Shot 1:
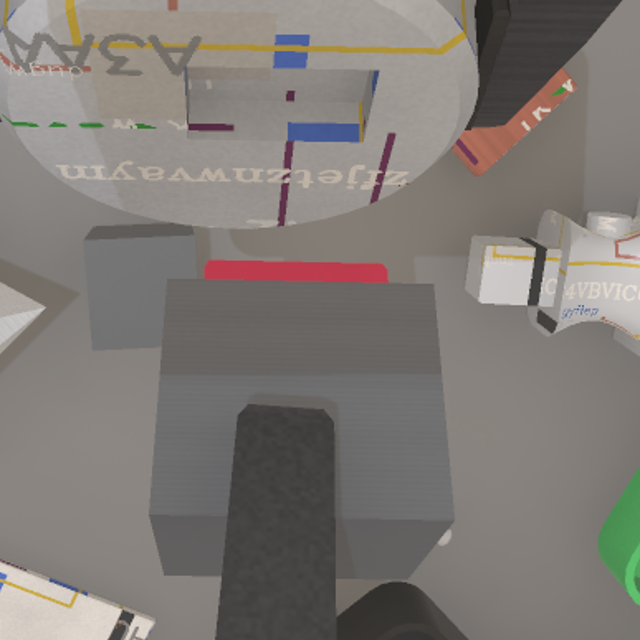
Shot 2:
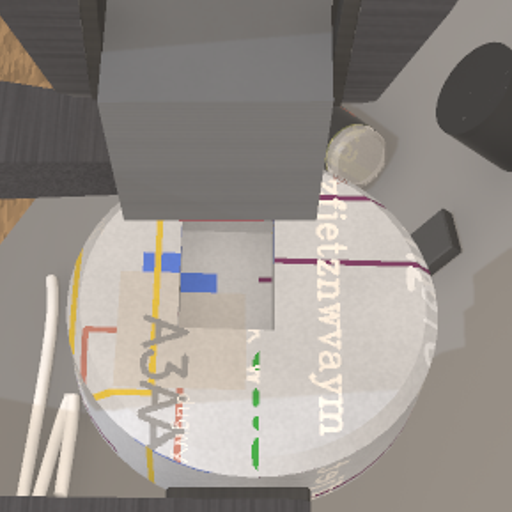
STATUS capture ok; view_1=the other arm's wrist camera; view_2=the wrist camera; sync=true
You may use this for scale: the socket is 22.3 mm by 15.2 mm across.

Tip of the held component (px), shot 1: (292, 286)
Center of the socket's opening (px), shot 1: (278, 106)
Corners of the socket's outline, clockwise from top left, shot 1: (183, 66), (379, 70), (363, 142), (188, 139)
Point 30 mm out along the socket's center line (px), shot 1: (278, 337)
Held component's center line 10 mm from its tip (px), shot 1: (292, 368)
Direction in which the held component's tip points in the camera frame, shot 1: [0.02, -0.94, 0.35]
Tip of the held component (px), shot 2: (222, 166)
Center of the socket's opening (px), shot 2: (227, 268)
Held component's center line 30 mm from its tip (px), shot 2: (217, 11)
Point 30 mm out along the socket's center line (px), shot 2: (233, 150)
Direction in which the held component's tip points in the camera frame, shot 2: [0.05, 0.43, 0.90]
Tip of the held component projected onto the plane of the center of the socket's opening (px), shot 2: (218, 260)
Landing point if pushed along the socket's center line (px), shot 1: (292, 100)

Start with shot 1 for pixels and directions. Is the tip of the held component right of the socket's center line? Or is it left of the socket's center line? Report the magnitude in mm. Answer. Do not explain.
Right, 1.6 mm

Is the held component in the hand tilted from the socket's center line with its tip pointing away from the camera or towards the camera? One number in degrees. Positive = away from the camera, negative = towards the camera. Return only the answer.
3

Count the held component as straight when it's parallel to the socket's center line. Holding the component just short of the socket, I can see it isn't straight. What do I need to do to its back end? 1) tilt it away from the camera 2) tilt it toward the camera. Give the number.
1

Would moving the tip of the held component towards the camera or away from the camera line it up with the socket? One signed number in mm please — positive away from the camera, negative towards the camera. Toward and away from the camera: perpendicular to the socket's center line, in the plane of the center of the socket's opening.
1.3

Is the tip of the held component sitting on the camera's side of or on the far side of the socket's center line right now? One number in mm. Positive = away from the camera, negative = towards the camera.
-1.3

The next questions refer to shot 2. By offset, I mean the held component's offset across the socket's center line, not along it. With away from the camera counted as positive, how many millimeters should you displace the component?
-1.5 mm

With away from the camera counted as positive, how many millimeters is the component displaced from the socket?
1.5 mm
